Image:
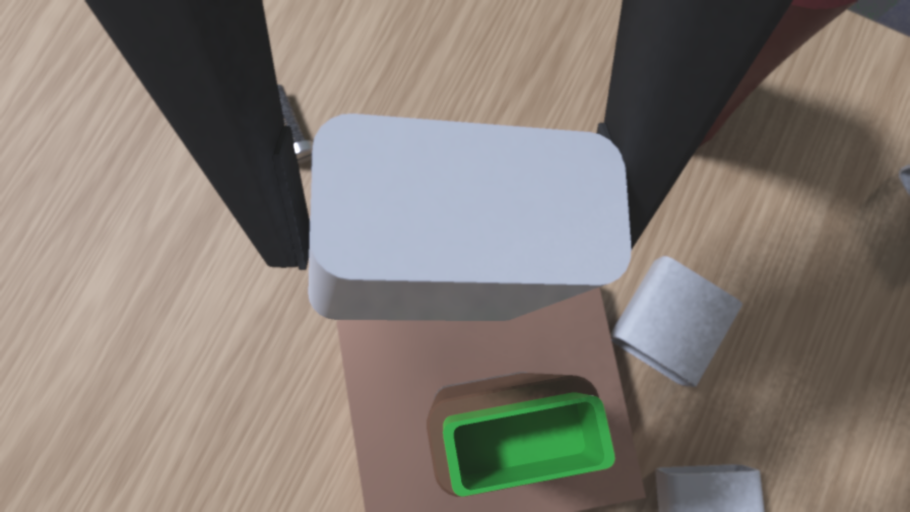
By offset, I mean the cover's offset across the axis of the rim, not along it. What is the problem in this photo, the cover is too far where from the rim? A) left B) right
A
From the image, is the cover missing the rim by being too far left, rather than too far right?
Yes
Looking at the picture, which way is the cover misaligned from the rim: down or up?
Up
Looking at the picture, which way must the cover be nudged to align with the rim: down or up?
Down
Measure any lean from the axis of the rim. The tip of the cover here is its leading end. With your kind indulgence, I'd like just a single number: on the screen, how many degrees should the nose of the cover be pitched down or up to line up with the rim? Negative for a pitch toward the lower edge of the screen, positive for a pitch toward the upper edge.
+2°
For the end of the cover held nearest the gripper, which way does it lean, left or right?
right
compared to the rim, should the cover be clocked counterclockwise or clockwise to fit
counterclockwise
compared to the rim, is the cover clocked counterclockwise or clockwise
clockwise
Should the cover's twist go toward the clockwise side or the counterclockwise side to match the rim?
counterclockwise
